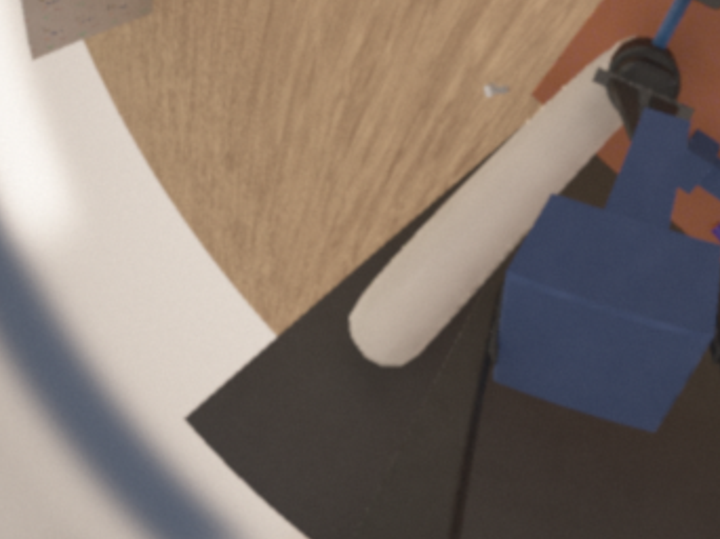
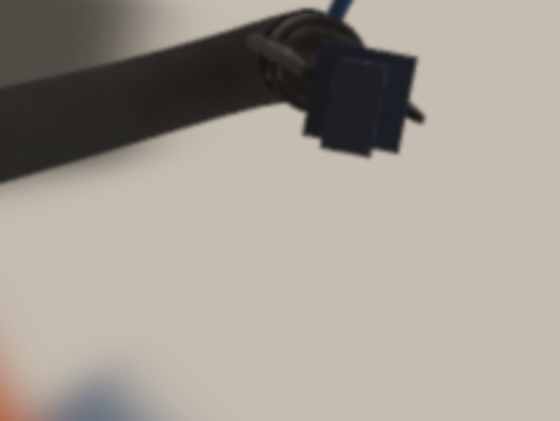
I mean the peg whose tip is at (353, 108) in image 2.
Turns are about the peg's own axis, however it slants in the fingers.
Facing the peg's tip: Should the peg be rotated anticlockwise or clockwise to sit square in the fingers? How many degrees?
12° clockwise
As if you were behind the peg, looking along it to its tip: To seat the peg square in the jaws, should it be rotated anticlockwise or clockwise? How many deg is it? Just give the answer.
12° anticlockwise
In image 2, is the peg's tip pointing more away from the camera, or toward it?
Toward
